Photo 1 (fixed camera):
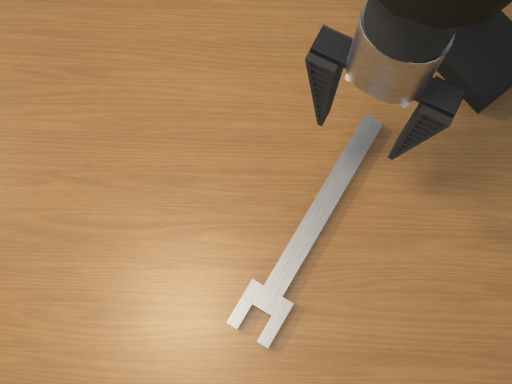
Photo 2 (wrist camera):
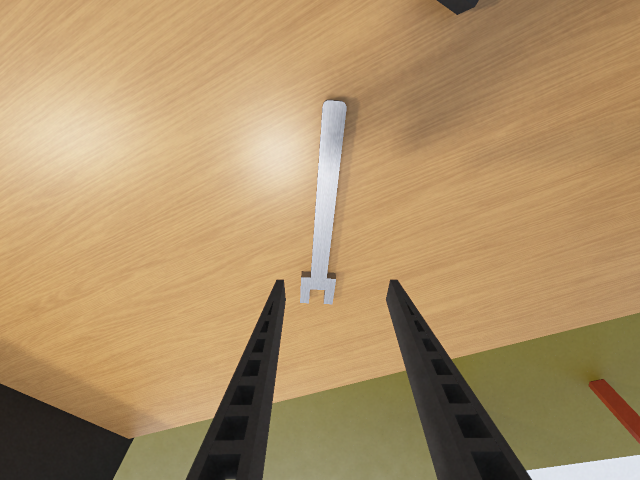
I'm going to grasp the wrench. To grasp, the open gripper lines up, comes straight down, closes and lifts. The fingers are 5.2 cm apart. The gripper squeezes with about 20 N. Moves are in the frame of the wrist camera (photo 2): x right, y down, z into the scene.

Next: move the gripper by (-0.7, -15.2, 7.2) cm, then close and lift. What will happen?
The fingers miss it, and close on air.

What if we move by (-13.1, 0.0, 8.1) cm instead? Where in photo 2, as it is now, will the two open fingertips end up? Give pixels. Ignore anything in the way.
(141, 270) and (204, 270)

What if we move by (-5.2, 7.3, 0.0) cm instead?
(181, 435) and (285, 434)
